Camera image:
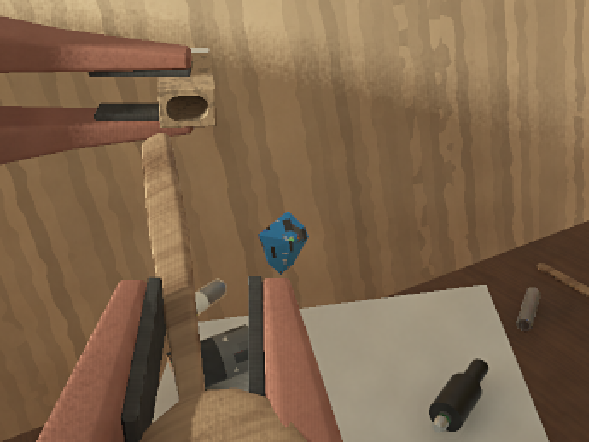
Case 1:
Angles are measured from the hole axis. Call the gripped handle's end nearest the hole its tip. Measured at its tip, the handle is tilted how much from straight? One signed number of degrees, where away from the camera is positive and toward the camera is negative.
+4°
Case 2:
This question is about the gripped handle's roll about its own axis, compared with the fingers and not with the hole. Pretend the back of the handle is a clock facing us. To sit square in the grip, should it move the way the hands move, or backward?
It should move the way the hands move, 22°.
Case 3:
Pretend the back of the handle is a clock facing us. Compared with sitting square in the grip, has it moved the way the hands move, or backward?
It has moved backward, 22°.
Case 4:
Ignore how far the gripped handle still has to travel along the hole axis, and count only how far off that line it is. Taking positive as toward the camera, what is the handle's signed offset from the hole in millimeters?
+4.0 mm
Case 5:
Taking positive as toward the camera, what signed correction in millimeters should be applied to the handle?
-4.0 mm
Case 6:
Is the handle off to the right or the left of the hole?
It's off to the left.
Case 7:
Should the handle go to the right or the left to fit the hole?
It should go to the right.
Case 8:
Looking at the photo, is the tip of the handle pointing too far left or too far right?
It's pointing too far left.
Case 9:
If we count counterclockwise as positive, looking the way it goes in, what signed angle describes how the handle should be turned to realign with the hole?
-22°
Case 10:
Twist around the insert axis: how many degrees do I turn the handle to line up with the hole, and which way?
22°, clockwise
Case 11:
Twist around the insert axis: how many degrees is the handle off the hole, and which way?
22°, counterclockwise
